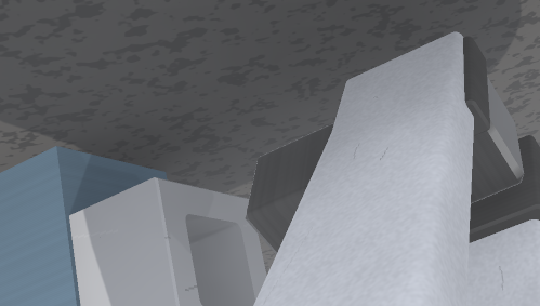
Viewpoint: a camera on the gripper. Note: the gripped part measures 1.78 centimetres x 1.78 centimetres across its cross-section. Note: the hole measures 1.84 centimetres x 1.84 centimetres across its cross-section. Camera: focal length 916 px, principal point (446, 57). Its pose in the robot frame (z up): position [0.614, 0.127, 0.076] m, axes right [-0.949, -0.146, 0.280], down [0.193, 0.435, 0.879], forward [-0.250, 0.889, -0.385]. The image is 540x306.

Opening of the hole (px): (221, 262)
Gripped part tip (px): (273, 217)
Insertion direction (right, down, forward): [-0.88, 0.39, 0.26]
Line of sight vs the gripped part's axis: 64°
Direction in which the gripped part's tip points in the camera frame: [-0.89, 0.41, 0.21]
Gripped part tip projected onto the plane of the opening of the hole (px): (210, 244)
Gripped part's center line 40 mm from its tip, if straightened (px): (459, 139)
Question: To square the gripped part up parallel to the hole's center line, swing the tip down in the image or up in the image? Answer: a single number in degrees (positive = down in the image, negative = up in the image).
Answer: -1
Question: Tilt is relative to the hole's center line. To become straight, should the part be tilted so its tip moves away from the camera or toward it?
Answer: It should be tilted so its tip moves away from the camera.
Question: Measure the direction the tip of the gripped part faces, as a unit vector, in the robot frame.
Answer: [0.87, 0.50, 0.03]
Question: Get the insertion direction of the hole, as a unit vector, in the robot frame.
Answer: [0.85, 0.53, 0.00]
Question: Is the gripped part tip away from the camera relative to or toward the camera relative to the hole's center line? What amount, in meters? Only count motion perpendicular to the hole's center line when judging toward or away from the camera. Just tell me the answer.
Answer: Toward, 0.002 m
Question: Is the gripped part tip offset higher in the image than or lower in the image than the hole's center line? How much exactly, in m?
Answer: Higher, 0.004 m
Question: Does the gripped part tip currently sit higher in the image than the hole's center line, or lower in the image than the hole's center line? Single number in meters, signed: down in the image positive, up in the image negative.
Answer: -0.004
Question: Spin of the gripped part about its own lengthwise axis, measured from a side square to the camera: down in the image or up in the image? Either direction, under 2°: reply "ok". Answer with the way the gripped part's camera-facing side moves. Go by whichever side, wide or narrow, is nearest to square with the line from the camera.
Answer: Down
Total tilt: 3°
